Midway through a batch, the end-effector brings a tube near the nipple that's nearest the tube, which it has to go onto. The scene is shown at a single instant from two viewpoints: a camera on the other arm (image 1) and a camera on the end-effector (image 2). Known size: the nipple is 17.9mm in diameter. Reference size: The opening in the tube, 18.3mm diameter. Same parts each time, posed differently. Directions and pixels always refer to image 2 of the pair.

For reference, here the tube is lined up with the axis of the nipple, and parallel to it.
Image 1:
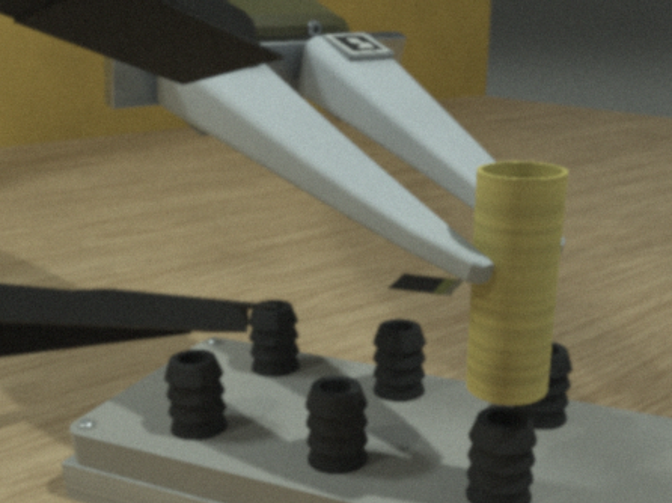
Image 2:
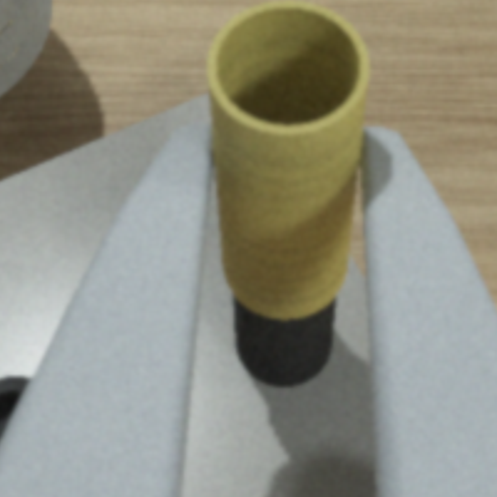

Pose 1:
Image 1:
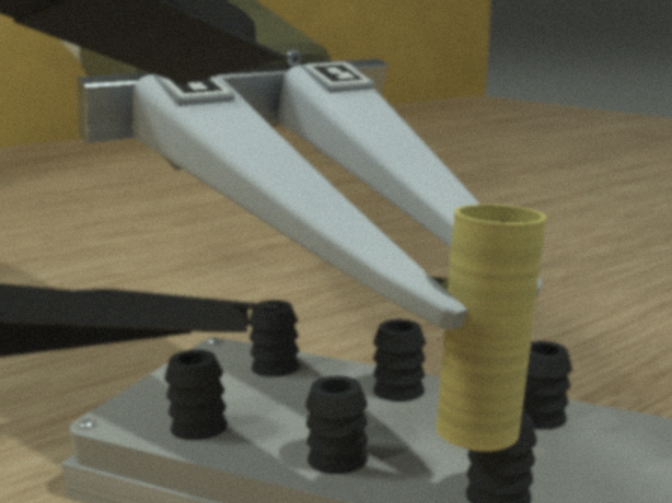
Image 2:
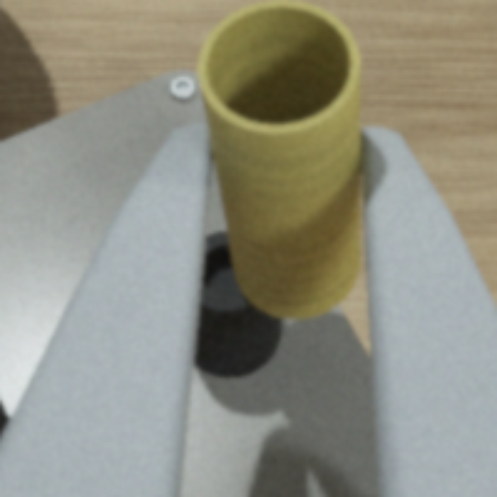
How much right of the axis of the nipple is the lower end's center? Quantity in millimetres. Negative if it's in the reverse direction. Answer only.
11.3
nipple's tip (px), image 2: x=226, y=269
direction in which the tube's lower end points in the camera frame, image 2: [0.04, 0.62, 0.79]

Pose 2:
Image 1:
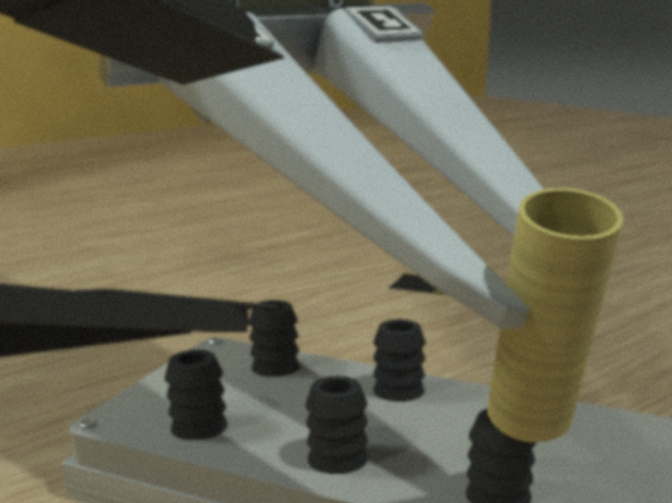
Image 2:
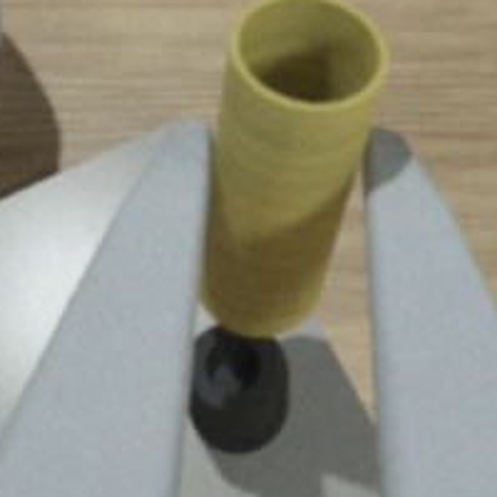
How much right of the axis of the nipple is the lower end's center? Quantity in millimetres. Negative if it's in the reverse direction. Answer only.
5.4
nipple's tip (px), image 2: x=232, y=364
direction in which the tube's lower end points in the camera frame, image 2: [-0.15, 0.69, 0.70]

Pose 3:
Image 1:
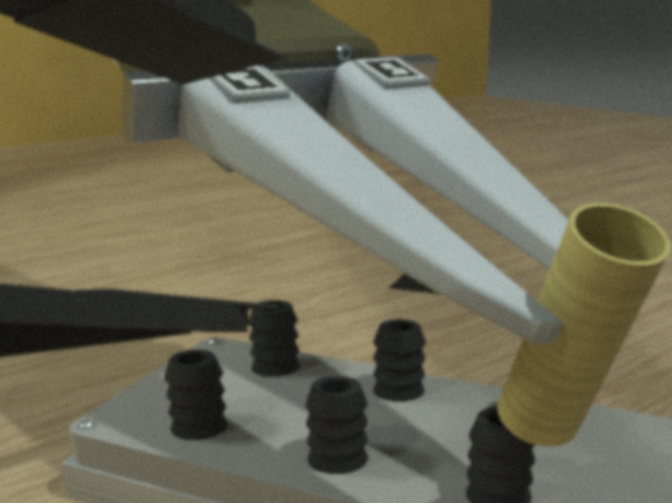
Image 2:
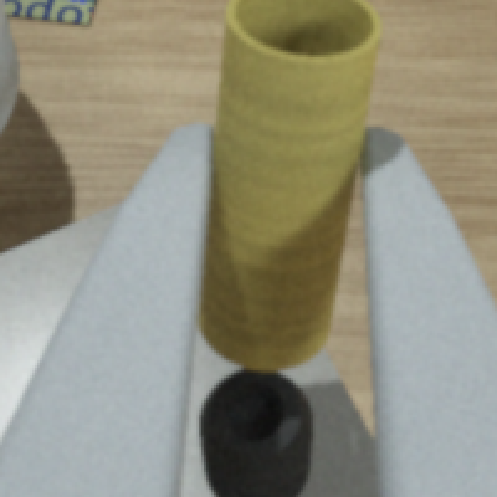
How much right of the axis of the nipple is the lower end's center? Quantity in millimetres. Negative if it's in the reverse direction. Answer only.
1.6
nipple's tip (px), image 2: x=255, y=411
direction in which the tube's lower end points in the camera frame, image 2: [-0.11, 0.85, 0.51]

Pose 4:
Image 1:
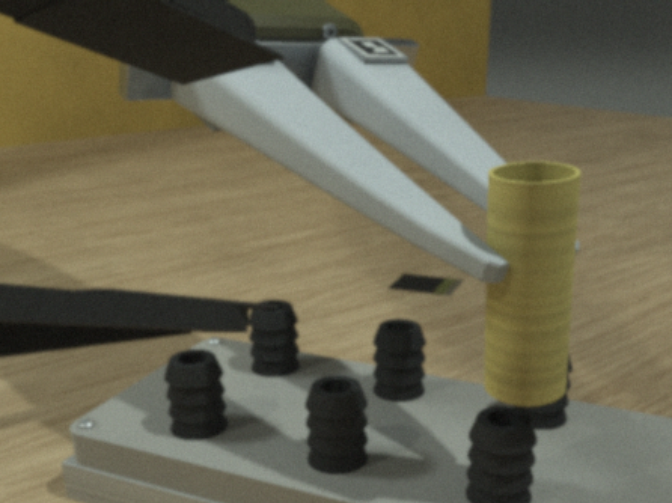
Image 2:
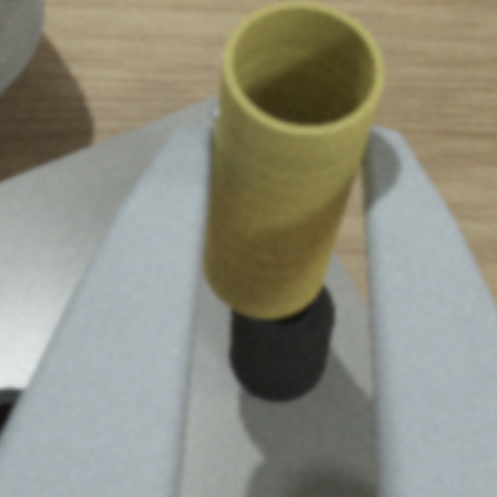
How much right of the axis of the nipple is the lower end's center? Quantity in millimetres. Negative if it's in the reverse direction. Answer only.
-4.0
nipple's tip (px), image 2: x=284, y=299
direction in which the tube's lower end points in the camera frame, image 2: [-0.11, 0.61, 0.79]

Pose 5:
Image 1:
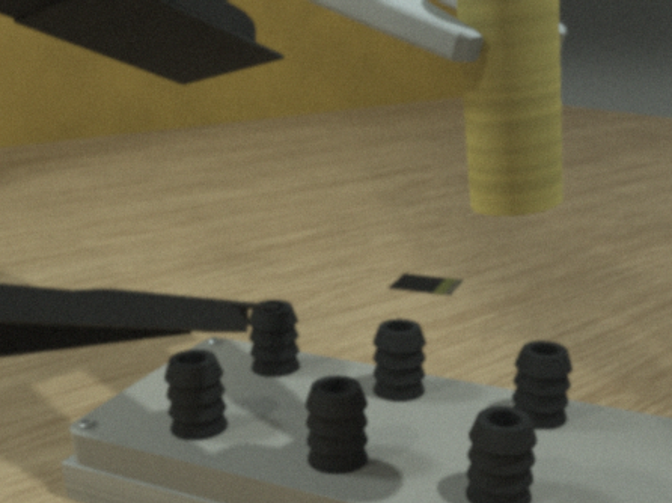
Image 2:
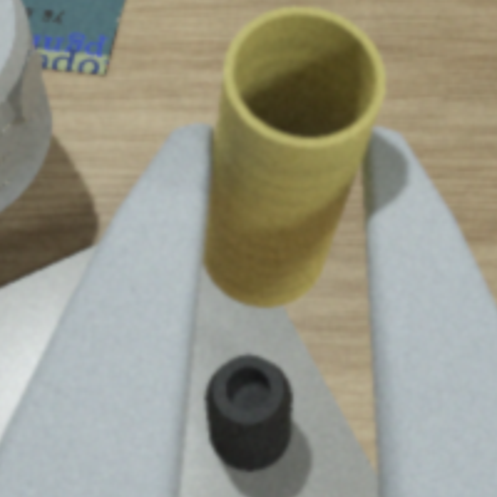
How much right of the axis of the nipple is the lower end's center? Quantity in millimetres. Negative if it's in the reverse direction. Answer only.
3.4
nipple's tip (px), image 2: x=248, y=388
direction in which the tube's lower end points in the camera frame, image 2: [-0.12, 0.56, 0.82]
